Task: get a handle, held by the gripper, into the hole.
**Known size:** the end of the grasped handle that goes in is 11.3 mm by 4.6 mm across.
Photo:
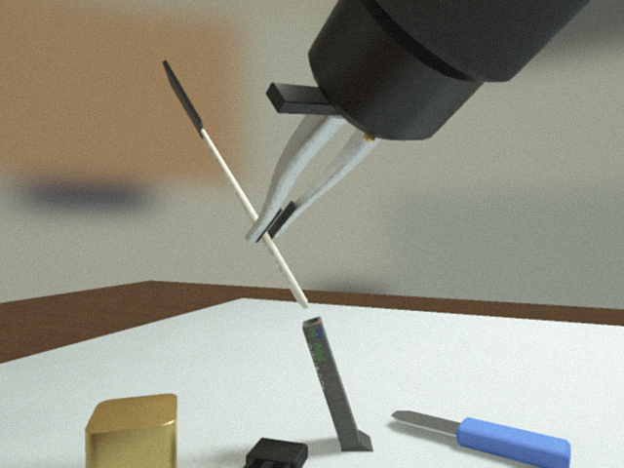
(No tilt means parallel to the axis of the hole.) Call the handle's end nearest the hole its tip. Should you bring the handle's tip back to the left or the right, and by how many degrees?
The left, 12.2°
